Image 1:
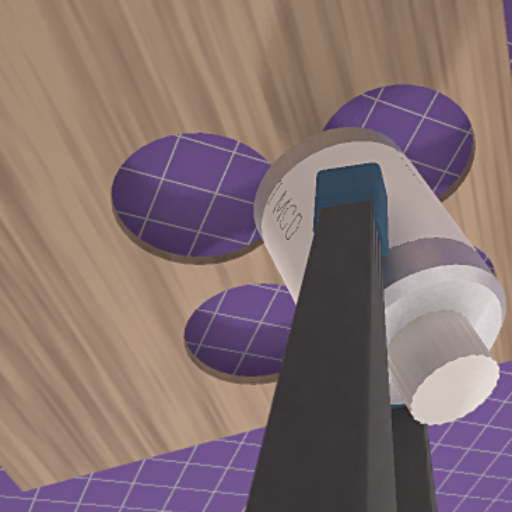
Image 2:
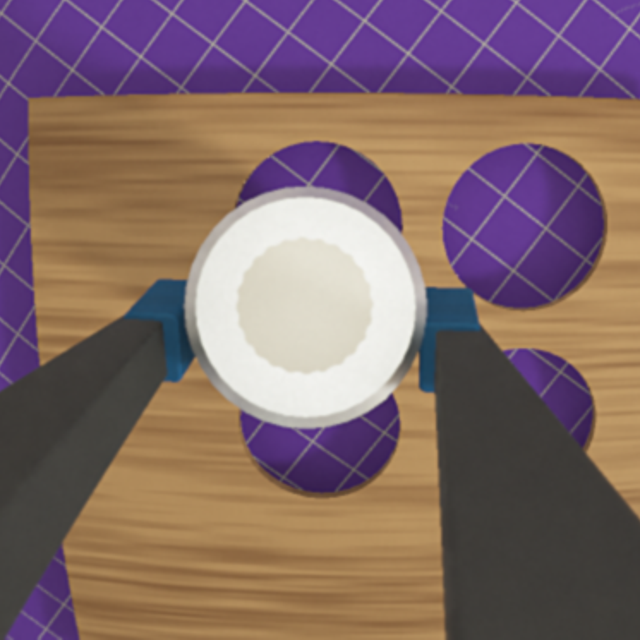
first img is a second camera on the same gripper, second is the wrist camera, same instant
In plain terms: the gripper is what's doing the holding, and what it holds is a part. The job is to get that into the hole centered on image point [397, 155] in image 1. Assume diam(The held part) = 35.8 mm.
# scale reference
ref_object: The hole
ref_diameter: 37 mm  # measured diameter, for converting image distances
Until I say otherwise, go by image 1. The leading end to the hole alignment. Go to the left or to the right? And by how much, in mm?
right, 16.3 mm
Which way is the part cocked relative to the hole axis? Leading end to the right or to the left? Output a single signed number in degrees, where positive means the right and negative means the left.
-13.5
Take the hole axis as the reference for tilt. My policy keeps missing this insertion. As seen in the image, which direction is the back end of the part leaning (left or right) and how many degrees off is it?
Right, 13.5 degrees
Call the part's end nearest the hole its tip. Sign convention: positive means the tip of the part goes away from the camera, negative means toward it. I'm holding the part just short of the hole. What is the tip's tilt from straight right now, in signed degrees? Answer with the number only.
-4.4
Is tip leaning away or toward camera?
toward
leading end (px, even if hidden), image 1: (331, 191)
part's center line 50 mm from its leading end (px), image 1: (428, 346)
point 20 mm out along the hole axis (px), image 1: (413, 208)
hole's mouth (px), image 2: (316, 227)
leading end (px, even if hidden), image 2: (307, 310)
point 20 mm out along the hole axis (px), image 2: (309, 239)
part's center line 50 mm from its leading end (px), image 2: (305, 307)
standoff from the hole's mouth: 9.3 mm
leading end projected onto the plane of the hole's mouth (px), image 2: (311, 301)
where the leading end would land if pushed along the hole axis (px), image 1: (326, 167)
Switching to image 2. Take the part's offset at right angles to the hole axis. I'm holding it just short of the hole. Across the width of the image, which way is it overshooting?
To the left.
